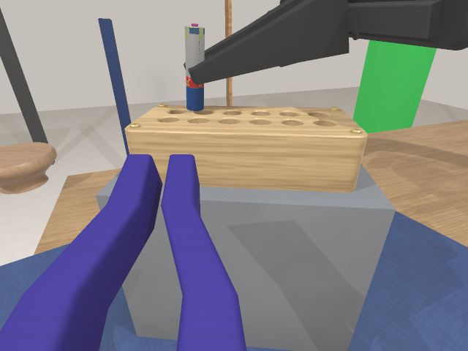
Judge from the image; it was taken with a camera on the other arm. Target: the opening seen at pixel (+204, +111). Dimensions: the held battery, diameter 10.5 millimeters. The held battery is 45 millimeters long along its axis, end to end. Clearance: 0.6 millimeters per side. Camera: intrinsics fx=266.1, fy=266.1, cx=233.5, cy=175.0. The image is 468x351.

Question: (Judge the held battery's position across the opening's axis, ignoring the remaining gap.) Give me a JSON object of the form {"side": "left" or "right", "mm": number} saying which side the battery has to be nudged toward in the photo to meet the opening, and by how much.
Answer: {"side": "right", "mm": 5.5}
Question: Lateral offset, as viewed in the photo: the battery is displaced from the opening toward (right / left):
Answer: Left
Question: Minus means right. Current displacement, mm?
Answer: 5.5 mm
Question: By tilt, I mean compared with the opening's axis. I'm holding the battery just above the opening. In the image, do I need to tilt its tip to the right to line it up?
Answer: Yes
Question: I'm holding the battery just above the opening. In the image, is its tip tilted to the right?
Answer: No
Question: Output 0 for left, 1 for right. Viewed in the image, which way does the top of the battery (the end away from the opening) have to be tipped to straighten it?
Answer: 0
